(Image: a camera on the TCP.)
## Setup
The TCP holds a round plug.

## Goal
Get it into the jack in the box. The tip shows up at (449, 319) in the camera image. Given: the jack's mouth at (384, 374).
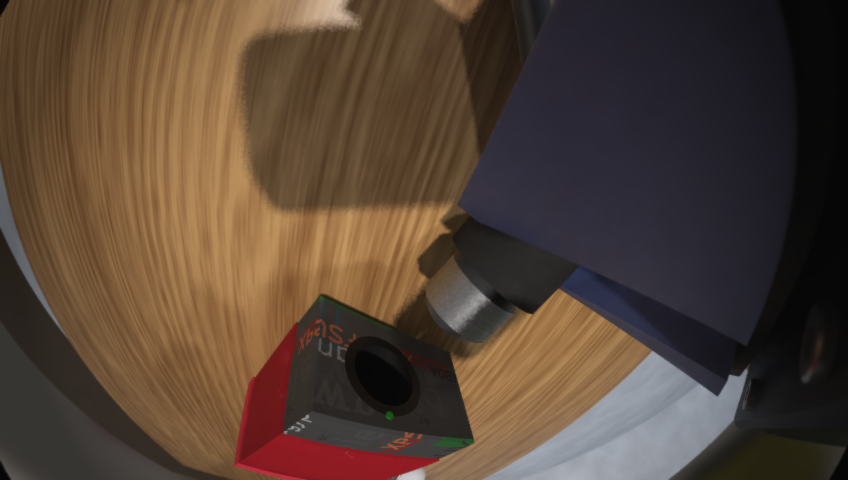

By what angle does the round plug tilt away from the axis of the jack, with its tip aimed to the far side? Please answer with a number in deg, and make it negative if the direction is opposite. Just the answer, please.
-3
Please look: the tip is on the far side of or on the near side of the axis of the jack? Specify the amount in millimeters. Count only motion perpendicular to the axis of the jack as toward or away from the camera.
Near side, 1 mm
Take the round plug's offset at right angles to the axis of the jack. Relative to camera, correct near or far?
Far
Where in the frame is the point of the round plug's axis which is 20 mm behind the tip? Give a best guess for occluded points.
(514, 251)
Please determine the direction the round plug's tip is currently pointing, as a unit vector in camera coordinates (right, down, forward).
[-0.63, 0.74, 0.25]
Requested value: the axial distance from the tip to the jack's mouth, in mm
25 mm
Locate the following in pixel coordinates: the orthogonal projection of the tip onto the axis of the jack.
(452, 320)
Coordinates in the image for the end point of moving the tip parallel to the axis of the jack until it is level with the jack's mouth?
(381, 373)
